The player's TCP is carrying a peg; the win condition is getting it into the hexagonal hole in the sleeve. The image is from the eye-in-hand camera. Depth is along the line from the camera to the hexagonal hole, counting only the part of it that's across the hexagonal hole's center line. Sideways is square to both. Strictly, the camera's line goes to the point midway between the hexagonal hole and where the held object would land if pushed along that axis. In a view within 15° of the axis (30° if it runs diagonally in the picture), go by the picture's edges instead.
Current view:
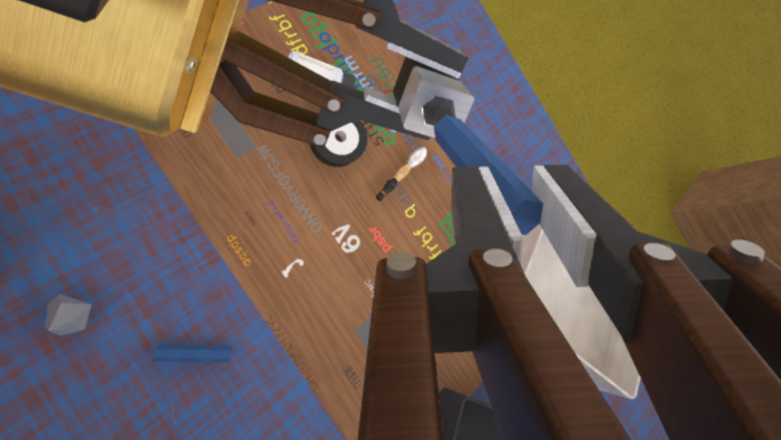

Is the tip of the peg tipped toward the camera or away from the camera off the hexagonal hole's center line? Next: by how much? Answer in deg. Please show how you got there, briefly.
Tip at [447, 129]
30 mm back along its center line: [489, 177]
If it were straight, that would be at [470, 171]
The difference has a component of 14.8 px away from the camera
At about 3.2 px/mm, that's 14.8 / 3.2 = 4.6 mm
Its rear end leans asin(4.6 / 30) = 9° that way, so its tip points toward the camera
=> toward, 9°
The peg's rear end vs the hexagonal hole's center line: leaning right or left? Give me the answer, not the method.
right
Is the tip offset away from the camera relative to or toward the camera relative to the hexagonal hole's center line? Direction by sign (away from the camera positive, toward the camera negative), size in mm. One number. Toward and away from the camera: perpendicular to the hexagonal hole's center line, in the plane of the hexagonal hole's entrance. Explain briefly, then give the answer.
Tip at [447, 129], hexagonal hole at [438, 112]
Gap along the axis ≈ 9.3 mm
Pushed straight in, it lands at [442, 119]
Its miss has a component of 7.8 px away from the camera
Scale that way ≈ 2.66 px/mm
Offset = 7.8 / 2.66 = 2.9 mm
=> 2.9
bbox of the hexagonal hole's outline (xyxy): [422, 96, 454, 128]
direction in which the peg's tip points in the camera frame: [-0.33, -0.42, 0.84]
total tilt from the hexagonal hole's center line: 11°
